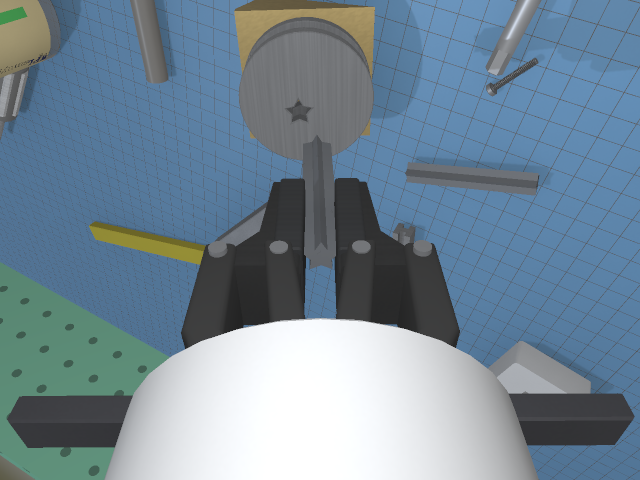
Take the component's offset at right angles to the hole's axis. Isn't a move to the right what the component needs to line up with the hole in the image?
No

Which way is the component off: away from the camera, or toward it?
toward

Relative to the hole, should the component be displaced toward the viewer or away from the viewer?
Away from the viewer

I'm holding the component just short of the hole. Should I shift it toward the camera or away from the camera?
I should shift it away from the camera.
